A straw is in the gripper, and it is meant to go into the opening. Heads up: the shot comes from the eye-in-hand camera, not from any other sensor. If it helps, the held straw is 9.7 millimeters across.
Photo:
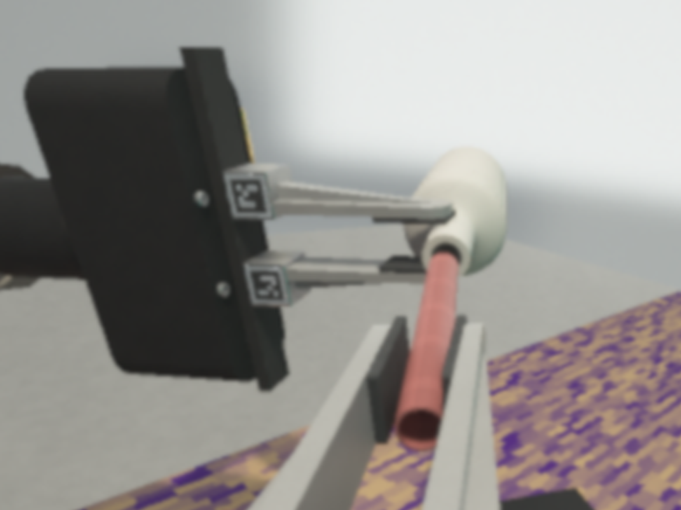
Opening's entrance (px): [446, 257]
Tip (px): [443, 267]
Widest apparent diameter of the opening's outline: 32 px
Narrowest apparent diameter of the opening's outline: 30 px
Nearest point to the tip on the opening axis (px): [443, 267]
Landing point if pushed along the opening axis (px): [446, 258]

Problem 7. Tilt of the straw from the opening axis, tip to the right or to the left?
Left

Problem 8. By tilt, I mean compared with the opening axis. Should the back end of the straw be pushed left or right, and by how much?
Left, 3°

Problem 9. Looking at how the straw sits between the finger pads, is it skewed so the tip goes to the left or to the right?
Left
